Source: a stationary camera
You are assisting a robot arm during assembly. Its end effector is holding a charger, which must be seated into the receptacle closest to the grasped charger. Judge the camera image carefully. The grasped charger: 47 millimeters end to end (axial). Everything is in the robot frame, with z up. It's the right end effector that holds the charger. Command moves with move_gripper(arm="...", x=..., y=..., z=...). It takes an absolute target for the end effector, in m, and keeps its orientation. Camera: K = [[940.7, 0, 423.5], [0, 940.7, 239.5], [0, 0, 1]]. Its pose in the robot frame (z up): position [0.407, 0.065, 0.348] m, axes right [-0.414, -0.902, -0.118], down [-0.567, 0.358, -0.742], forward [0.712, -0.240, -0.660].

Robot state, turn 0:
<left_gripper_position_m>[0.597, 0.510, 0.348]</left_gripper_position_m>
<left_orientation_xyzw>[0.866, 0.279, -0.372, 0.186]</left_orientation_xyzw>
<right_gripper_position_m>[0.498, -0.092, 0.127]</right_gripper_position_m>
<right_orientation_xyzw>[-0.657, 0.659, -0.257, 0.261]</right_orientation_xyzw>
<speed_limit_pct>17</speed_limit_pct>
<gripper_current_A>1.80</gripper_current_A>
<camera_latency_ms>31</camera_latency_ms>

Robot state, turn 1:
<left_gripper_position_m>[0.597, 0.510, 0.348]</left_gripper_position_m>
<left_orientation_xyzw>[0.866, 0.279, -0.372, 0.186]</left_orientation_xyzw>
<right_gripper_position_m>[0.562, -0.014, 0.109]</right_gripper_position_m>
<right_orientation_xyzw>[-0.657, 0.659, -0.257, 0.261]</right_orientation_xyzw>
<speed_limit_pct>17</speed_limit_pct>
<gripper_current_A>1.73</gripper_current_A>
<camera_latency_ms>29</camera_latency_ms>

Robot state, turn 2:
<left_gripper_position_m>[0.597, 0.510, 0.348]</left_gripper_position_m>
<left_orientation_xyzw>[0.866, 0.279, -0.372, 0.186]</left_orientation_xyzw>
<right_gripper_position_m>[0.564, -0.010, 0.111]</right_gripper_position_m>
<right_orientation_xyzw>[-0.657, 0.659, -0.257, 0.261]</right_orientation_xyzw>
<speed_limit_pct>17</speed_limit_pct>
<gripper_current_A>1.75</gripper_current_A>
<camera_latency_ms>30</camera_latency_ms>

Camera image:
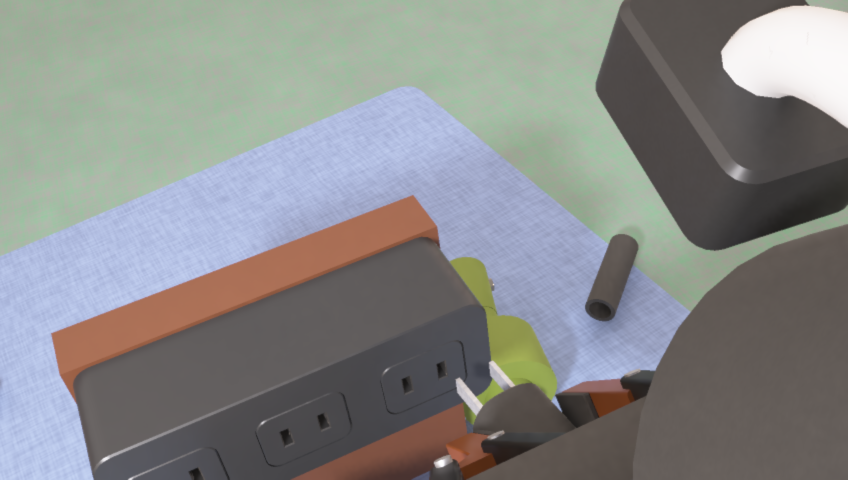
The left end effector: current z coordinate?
0.348 m

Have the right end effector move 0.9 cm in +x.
move_gripper(arm="right", x=0.573, y=-0.010, z=0.111)

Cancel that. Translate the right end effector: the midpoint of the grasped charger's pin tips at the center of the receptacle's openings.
move_gripper(arm="right", x=0.574, y=0.004, z=0.107)
